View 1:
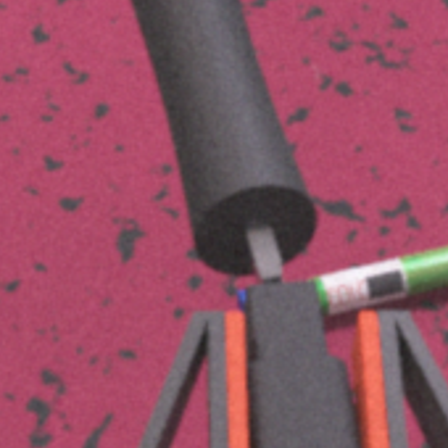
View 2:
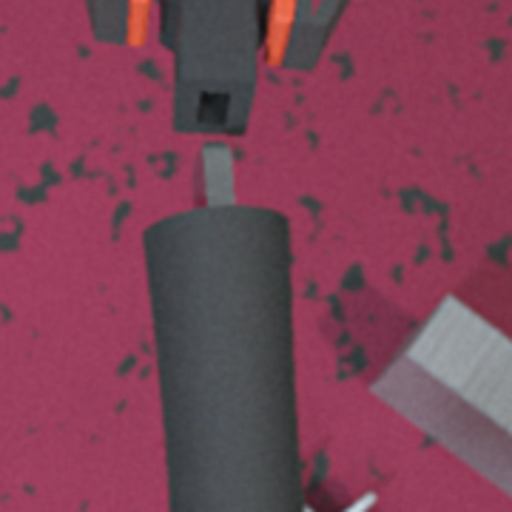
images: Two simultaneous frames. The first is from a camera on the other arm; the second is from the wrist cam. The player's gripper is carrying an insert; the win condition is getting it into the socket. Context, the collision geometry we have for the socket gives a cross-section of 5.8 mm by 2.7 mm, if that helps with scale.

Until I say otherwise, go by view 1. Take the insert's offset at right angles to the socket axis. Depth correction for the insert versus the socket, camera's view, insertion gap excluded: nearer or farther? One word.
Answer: nearer
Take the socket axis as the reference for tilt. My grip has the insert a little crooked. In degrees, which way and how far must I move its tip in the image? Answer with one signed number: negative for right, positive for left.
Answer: 7°
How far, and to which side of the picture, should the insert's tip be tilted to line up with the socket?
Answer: 7° to the left
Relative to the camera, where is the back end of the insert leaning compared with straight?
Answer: Away from the camera
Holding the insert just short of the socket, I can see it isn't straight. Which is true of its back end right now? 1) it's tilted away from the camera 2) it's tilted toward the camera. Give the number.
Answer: 1
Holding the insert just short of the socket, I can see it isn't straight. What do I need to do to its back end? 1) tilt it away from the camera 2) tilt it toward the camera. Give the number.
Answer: 2
